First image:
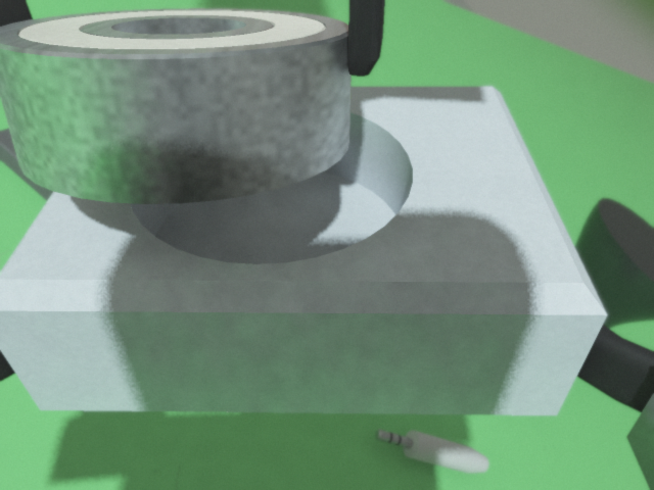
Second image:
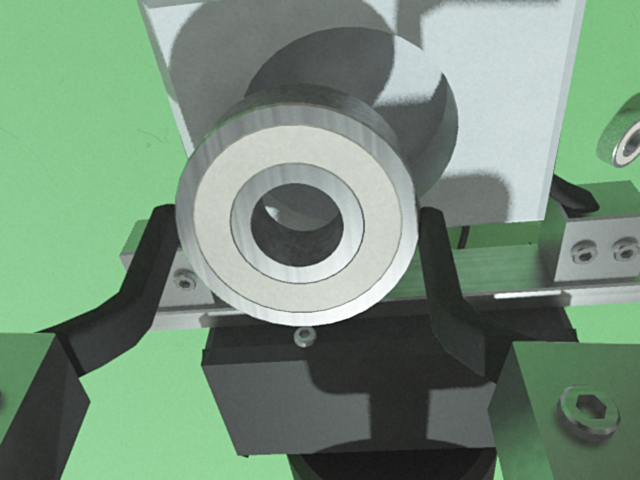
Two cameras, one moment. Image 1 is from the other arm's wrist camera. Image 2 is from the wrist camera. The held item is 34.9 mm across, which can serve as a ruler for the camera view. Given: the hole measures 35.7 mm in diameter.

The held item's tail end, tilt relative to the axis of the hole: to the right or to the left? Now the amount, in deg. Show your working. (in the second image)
Leading end at (302, 194)
10 mm back along its center line: (298, 220)
If it were straight, that would be at (299, 234)
The difference has a component of 1.3 px to the left
At about 6.87 px/mm, that's 1.3 / 6.87 = 0.2 mm
Its tail end leans asin(0.2 / 10) = 1° that way, so its leading end points to the right
So: 1° left
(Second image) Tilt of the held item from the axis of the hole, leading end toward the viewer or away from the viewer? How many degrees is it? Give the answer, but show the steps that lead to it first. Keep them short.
If it were straight, the held item would be seen about 36° from end-on
It's seen about 23° from end-on
Its tail end leans 36 - 23 = 13° toward the viewer, so its leading end points away from the viewer
So: 13° away
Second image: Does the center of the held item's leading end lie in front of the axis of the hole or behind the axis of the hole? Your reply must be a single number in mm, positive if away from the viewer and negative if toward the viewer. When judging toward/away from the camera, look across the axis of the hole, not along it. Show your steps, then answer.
The second image: leading end at (302, 194), hole at (347, 137)
The first image: leading end at (193, 139), hole at (272, 167)
Let g be the gap along the axis, d the offset away from the second image's camera, and s the offset to the right in the second image
s ≈ -7.0 mm
In the second image it looks 8.6 mm out along the axis: 0.5 g + 0.86 d + 0.07 s = 8.6
In the first image it looks 3.8 mm out along the axis: 0.84 g - 0.53 d - 0.15 s = 3.8
Solving: g = 7.3 mm, d = 6.3 mm
So: 6.3
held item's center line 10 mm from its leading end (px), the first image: (182, 45)
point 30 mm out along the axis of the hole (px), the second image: (350, 263)
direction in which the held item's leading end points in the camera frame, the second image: [0.04, -0.46, 0.89]
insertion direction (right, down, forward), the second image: [0.03, -0.65, 0.76]
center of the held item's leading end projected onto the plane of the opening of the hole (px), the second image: (304, 169)
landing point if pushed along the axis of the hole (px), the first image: (203, 192)
